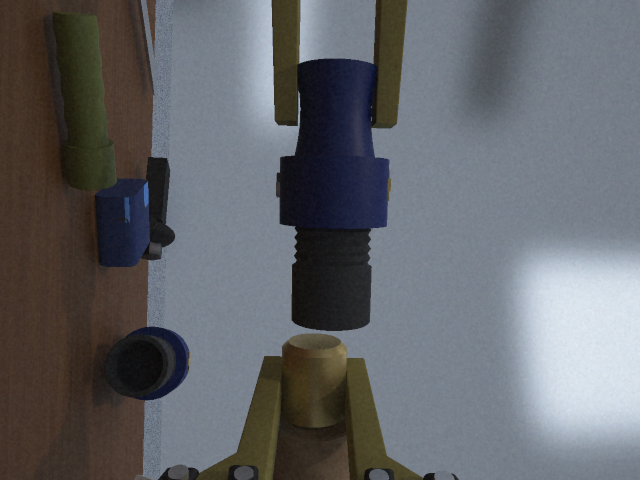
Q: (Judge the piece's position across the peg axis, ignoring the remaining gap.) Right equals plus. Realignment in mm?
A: -5.0 mm

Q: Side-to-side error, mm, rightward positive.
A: 5.0 mm

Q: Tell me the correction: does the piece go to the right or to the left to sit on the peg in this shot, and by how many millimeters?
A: To the left, 5.0 millimeters

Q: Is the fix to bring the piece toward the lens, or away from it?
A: Toward the lens, 4.1 mm.

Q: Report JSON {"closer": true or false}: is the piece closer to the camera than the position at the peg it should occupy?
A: {"closer": false}

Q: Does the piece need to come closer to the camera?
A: Yes.
